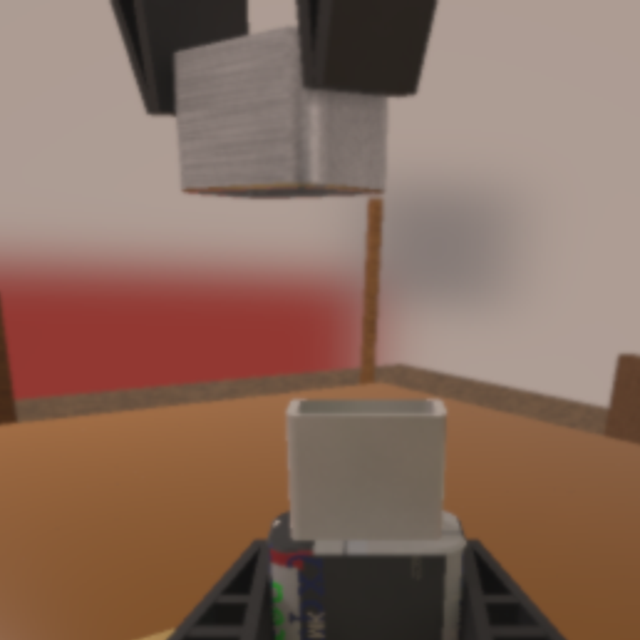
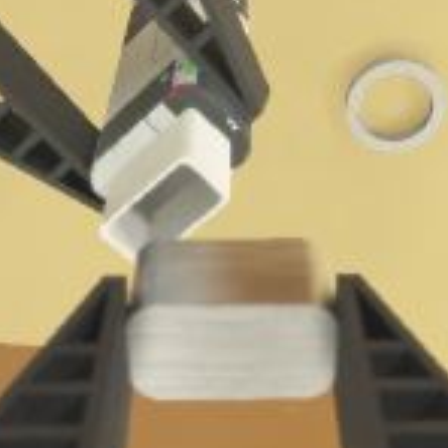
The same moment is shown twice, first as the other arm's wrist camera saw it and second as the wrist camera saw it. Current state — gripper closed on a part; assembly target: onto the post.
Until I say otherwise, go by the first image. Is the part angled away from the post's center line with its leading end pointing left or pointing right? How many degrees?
Left, 1°
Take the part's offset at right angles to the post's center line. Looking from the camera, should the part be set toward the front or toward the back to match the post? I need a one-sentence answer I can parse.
It should be set toward the front.
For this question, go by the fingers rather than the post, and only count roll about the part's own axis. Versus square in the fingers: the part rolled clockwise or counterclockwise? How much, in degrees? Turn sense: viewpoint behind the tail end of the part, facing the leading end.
0°
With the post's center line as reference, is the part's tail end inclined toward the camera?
No
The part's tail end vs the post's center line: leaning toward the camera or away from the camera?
Away
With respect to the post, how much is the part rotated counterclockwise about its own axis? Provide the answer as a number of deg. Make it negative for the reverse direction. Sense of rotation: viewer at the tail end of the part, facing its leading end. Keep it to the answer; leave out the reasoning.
-43
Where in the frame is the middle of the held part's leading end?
(280, 193)
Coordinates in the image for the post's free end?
(366, 407)
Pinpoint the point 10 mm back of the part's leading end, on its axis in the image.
(278, 97)
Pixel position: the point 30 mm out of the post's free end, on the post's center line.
(366, 142)
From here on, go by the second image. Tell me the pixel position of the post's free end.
(164, 214)
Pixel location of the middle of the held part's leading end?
(232, 284)
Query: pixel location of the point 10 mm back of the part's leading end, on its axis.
(232, 332)
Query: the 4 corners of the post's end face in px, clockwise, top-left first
(95, 231), (187, 152), (234, 196), (143, 271)
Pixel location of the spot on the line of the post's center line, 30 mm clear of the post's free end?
(150, 330)
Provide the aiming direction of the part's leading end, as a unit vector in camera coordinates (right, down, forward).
[-0.02, -0.65, 0.76]
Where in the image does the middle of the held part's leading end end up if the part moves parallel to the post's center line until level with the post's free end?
(232, 192)
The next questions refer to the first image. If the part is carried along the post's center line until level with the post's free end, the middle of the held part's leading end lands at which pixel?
(289, 400)
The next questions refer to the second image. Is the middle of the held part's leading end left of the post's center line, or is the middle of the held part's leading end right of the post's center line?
Right
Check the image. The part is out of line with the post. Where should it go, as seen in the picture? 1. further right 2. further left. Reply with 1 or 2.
2
